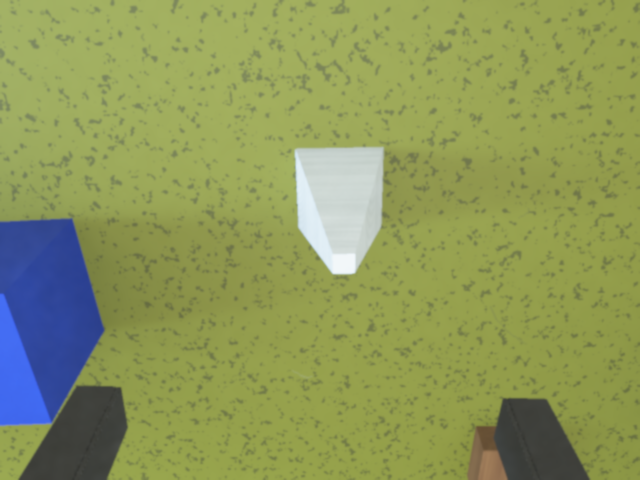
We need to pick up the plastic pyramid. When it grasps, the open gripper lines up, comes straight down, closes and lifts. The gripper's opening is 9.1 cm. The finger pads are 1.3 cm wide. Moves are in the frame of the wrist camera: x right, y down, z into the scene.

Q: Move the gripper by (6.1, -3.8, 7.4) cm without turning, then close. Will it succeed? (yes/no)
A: no
